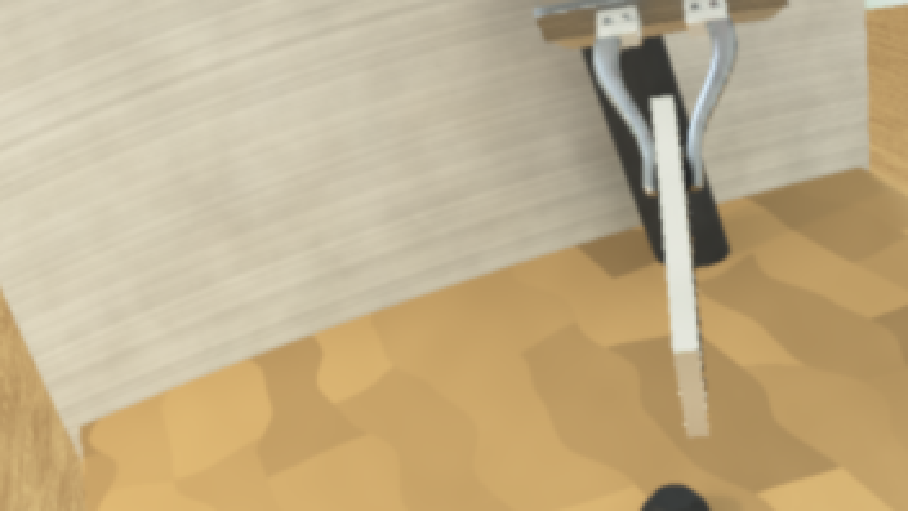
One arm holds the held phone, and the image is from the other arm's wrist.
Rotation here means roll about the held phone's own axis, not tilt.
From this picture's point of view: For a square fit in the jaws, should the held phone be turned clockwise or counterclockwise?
counterclockwise

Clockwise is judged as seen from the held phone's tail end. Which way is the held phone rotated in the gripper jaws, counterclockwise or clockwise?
counterclockwise

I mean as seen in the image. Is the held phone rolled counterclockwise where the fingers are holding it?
no

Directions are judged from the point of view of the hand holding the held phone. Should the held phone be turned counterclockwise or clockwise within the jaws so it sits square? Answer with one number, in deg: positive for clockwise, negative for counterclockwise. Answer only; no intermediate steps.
5

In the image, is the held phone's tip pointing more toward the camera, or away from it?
toward
